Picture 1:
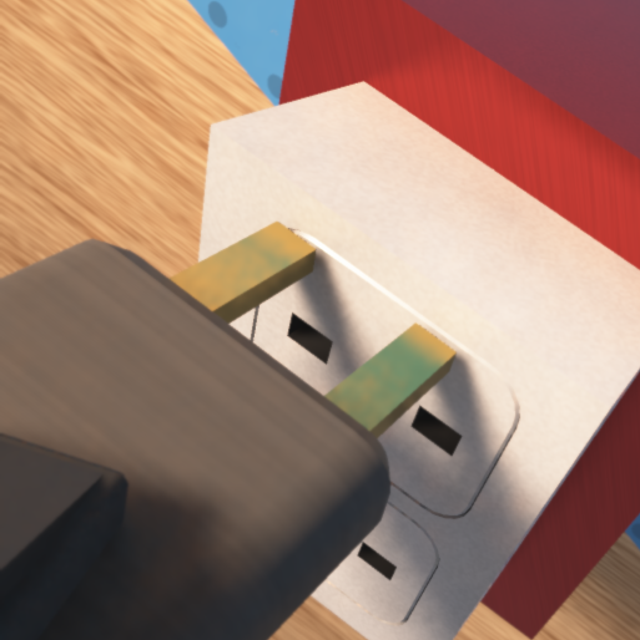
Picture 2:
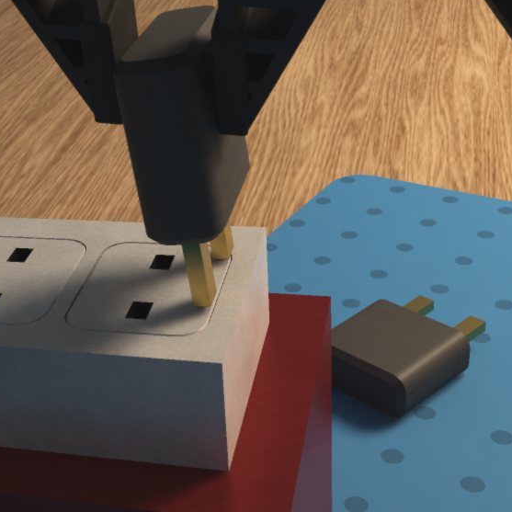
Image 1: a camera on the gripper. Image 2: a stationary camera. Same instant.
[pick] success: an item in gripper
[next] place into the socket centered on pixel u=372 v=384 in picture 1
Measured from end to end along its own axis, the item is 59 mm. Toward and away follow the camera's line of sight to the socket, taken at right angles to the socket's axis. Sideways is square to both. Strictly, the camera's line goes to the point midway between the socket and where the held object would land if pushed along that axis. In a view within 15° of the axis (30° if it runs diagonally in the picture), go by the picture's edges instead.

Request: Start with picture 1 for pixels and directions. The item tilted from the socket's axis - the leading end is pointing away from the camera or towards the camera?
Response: towards
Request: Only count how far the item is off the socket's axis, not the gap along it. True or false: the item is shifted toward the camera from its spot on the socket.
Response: True
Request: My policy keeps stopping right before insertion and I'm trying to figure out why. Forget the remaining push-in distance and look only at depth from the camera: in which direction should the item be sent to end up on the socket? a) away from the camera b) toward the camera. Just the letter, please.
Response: a
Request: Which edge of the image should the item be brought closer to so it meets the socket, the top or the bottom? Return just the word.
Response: bottom
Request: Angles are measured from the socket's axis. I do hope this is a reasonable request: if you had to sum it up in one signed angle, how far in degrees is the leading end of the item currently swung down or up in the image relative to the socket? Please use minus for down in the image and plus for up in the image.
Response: +2°
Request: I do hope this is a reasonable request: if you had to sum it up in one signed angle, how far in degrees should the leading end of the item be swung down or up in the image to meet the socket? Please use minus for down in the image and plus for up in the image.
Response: -2°
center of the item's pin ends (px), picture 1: (366,294)
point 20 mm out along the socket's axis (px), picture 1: (258,474)
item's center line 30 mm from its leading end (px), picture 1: (147,448)
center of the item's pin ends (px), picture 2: (215,276)
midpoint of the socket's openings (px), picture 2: (151,285)
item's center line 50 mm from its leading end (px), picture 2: (177,71)
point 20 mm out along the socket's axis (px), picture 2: (143,208)
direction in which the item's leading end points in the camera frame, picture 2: [0.20, 0.89, 0.41]
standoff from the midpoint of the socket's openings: 1 mm
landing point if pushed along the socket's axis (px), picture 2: (215,278)
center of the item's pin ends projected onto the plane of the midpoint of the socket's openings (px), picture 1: (368,292)
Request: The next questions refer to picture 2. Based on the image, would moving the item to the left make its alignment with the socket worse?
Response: No
